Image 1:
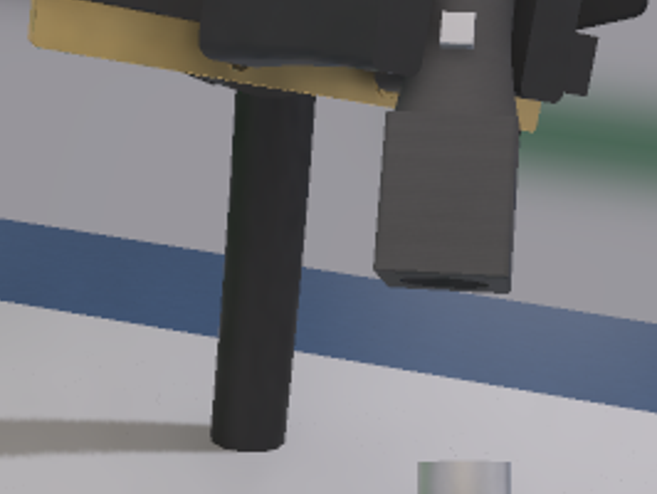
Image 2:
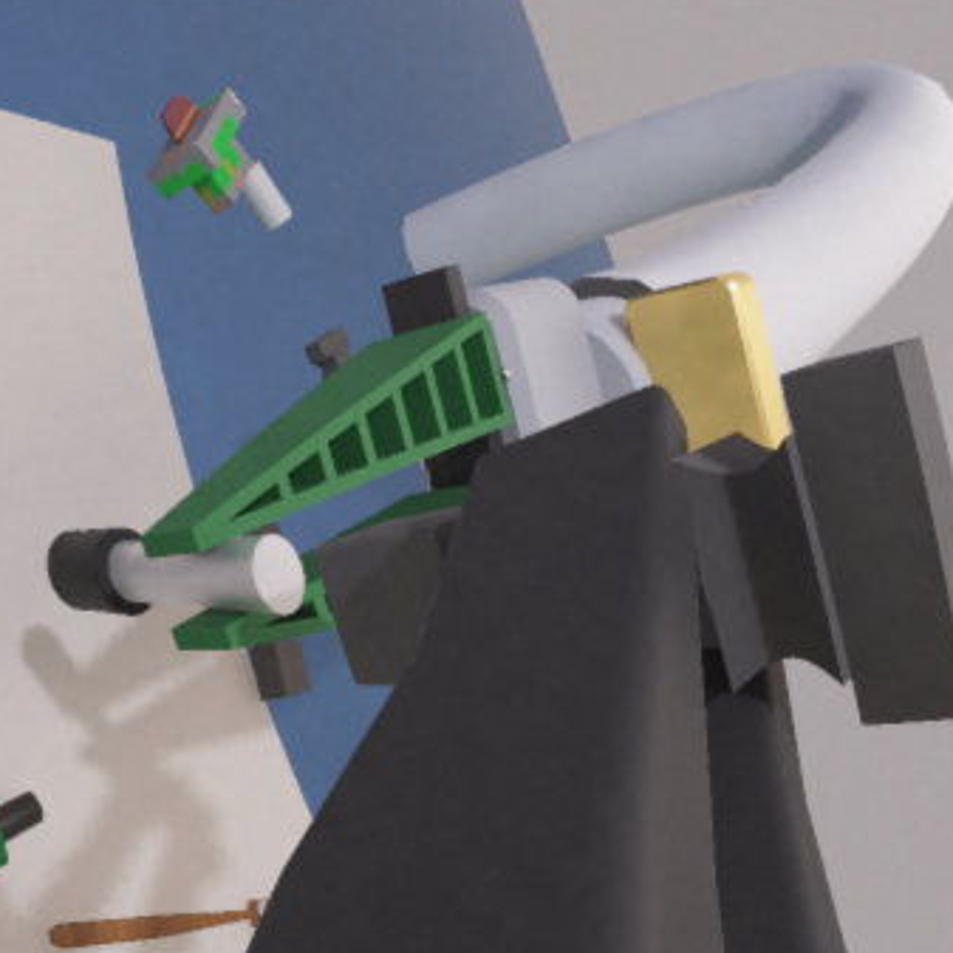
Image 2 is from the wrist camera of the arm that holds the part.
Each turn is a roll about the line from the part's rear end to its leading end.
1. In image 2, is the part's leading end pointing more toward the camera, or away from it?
away
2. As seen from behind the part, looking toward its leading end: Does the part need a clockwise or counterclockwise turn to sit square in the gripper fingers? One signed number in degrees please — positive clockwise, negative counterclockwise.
-30
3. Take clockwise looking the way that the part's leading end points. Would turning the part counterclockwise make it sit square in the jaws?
yes
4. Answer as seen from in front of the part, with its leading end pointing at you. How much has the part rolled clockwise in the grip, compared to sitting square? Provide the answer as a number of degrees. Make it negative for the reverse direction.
-30
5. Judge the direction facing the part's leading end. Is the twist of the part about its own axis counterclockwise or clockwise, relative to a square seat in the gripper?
counterclockwise
